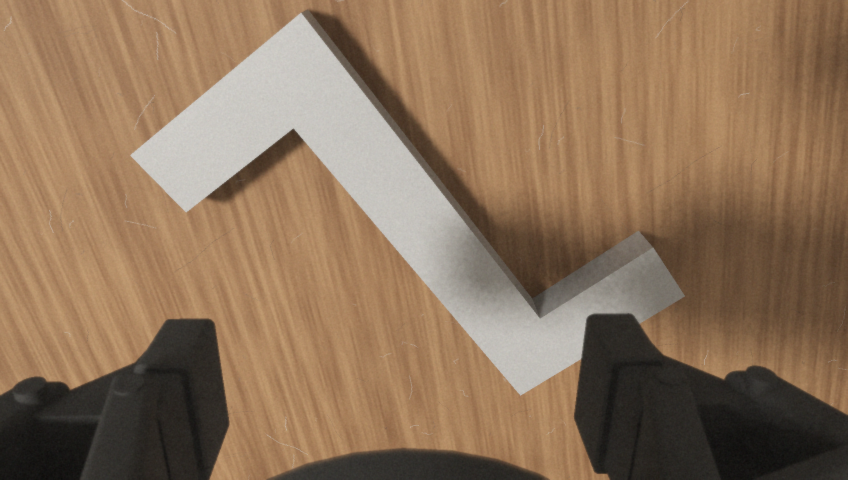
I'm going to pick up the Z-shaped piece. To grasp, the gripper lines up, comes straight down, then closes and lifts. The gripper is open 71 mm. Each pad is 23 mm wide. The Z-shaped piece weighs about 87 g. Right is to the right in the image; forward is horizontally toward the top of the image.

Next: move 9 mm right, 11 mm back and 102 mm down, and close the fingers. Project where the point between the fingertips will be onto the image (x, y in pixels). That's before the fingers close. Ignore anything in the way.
[426, 226]

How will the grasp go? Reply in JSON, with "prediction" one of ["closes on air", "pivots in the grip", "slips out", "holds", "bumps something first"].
{"prediction": "holds"}

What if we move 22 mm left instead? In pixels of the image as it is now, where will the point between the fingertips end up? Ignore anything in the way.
[293, 373]

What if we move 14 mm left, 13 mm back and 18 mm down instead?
[344, 371]

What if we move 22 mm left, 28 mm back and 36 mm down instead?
[321, 378]
